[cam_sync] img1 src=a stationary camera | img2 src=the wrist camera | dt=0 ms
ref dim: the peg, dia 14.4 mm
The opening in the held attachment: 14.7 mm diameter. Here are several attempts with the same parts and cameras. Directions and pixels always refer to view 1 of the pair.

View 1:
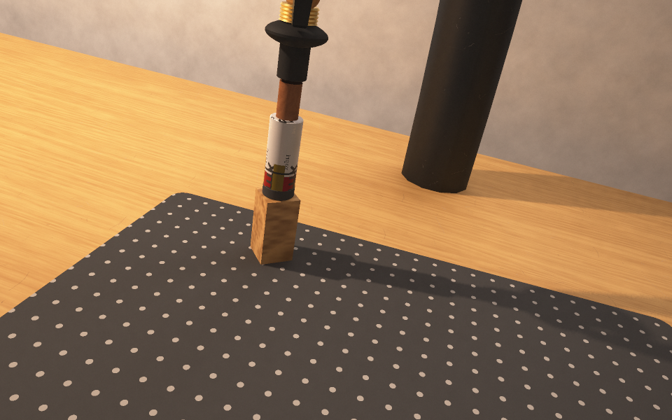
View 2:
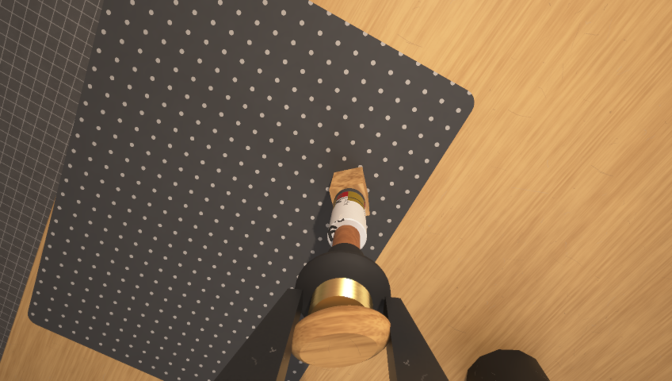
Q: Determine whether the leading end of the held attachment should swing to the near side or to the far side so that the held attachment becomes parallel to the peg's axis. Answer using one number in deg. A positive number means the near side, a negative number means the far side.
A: 0.0
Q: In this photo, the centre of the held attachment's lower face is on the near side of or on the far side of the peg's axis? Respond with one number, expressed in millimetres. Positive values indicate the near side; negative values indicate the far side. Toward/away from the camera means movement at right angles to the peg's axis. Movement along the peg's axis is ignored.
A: 0.0
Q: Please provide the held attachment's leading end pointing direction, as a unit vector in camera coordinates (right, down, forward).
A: [-0.16, 0.88, 0.45]

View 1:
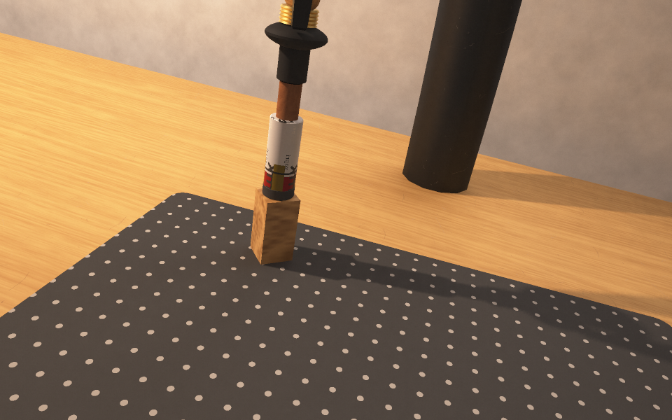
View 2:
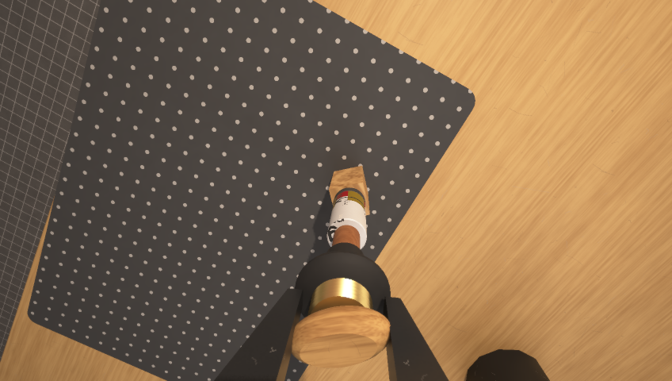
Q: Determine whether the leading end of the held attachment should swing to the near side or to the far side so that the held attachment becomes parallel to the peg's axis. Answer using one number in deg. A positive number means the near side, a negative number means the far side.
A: -0.2
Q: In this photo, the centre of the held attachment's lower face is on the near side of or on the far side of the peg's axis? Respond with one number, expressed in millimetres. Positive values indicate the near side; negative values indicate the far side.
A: 0.1
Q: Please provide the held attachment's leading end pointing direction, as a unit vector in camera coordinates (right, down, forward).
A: [-0.16, 0.88, 0.45]

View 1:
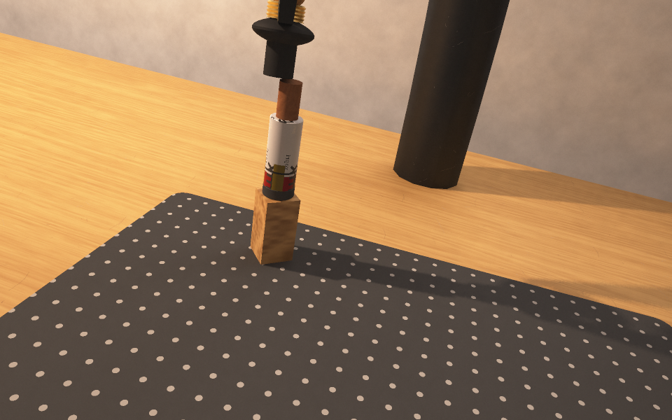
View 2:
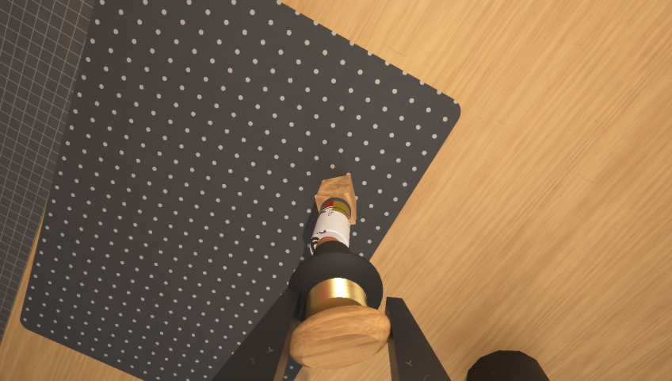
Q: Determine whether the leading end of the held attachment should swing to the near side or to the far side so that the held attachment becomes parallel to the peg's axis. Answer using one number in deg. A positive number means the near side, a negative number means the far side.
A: -7.6
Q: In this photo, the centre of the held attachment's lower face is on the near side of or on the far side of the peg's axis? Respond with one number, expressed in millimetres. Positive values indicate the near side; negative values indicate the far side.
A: -2.3
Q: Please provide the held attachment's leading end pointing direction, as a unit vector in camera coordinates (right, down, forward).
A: [-0.16, 0.93, 0.33]

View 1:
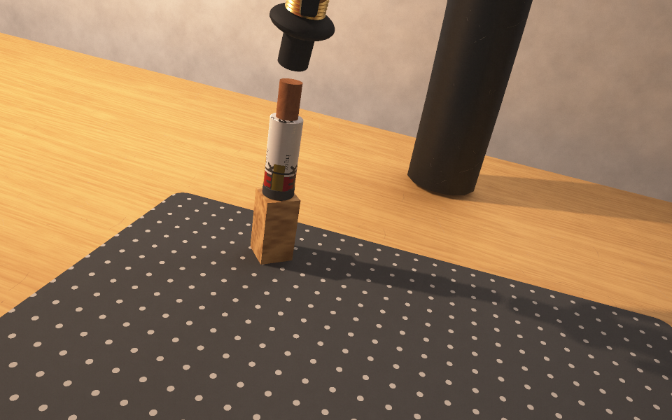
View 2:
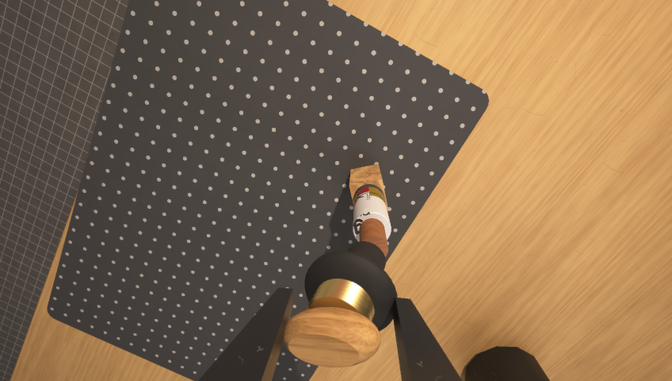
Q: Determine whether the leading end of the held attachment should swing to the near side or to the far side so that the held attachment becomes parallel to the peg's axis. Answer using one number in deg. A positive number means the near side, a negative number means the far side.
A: 14.8
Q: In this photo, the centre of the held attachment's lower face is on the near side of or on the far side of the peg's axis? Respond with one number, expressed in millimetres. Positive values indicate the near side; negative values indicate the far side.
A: 4.2
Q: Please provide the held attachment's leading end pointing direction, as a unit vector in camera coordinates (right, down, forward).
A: [-0.27, 0.71, 0.65]

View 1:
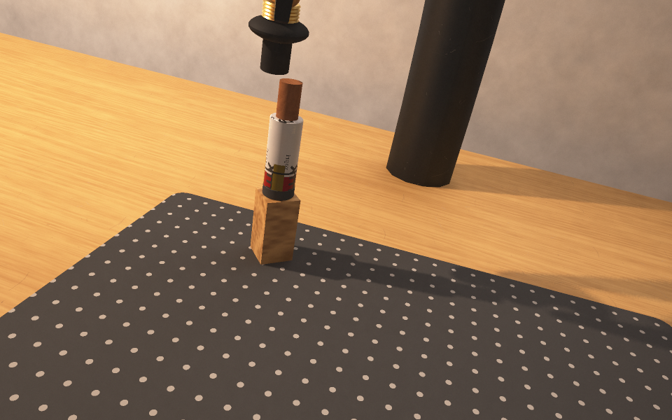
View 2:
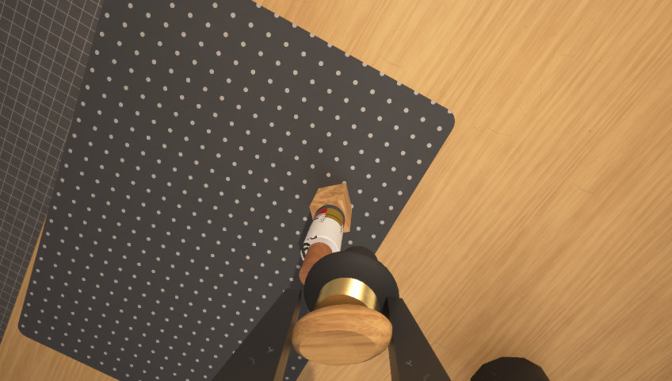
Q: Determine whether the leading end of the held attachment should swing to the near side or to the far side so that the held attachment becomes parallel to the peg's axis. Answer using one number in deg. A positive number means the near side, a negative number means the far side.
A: 6.4
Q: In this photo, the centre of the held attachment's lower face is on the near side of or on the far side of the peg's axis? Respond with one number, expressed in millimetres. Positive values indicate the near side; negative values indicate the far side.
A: -20.2
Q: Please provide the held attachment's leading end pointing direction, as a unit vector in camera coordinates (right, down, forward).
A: [-0.18, 0.82, 0.55]

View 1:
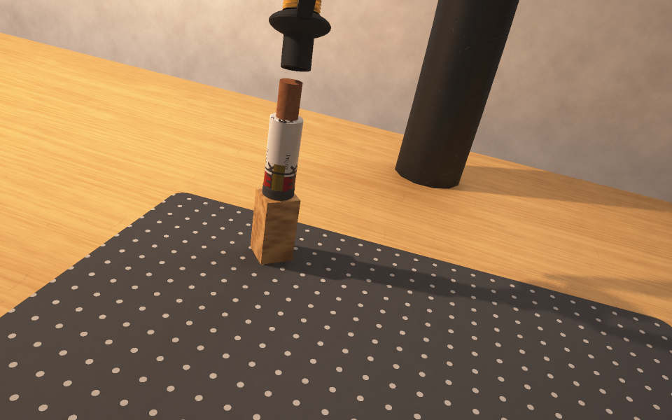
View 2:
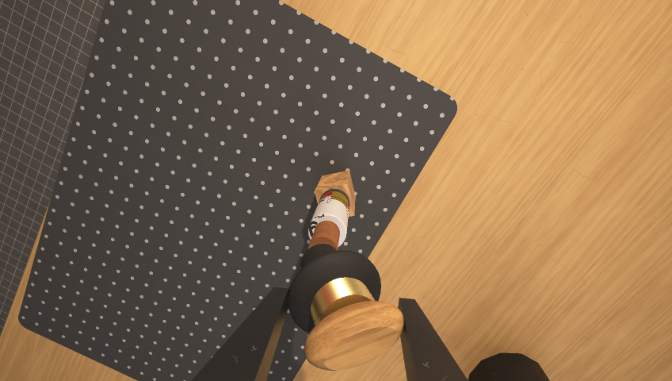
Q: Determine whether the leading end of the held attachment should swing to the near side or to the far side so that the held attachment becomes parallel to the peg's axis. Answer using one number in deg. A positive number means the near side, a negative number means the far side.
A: -20.4
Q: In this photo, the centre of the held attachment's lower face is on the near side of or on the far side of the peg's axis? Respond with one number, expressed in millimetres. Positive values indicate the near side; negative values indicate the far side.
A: -0.1
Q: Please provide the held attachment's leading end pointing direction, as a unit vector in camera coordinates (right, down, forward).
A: [-0.11, 0.99, 0.12]
